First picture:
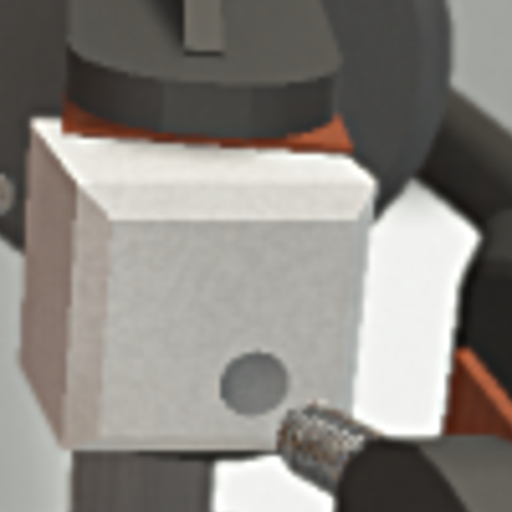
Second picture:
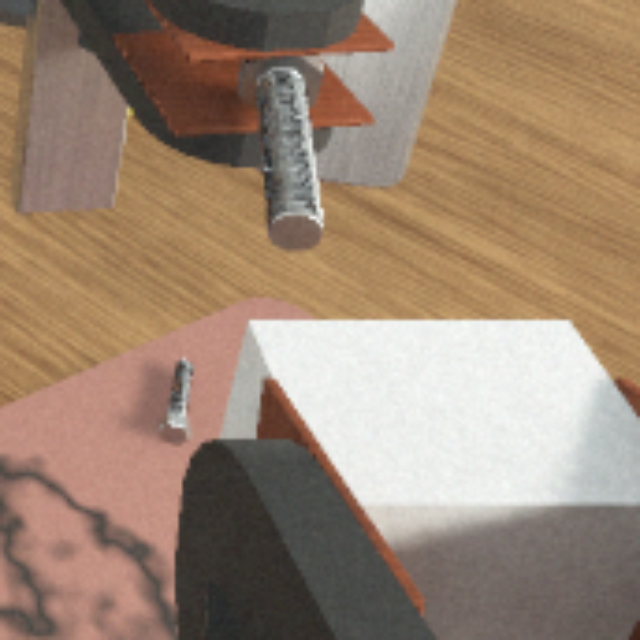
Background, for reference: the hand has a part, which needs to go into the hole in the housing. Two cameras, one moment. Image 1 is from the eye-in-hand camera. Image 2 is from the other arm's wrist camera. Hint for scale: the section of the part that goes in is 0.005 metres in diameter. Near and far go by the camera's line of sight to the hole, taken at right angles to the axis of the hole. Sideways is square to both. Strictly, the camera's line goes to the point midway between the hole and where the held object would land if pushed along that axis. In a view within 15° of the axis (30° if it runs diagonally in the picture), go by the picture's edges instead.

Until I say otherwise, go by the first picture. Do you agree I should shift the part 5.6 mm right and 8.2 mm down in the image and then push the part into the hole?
No. Swing the part's back end 4° left and 13° down in the image, pivoting on its tip. Then make that move, and push it straight in.
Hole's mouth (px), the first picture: (254, 384)
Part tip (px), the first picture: (313, 440)
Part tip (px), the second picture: (295, 233)
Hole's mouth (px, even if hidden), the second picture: (307, 388)
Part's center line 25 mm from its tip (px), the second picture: (279, 77)
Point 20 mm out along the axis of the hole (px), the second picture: (231, 218)
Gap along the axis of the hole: 24.9 mm
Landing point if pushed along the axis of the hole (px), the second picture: (400, 441)
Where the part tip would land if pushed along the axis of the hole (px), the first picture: (188, 283)

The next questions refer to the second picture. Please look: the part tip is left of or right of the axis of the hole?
Right

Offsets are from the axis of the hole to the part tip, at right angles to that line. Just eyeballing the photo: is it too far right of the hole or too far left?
It's too far right.
